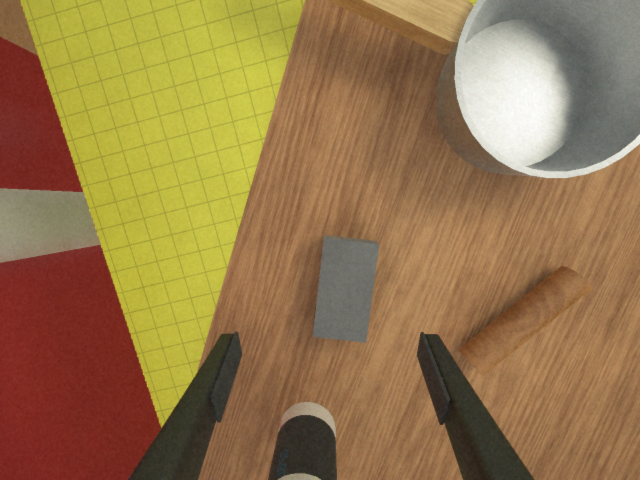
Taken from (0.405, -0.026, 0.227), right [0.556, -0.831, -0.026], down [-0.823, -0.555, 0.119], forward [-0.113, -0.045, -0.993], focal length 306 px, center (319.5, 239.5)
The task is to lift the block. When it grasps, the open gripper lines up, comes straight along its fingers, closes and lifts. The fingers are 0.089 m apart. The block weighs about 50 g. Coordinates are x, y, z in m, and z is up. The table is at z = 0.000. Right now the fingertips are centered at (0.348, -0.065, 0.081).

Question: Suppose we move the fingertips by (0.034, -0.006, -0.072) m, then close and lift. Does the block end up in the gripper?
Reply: Yes.

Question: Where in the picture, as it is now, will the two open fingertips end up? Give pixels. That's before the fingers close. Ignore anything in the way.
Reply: (300, 265) and (424, 265)
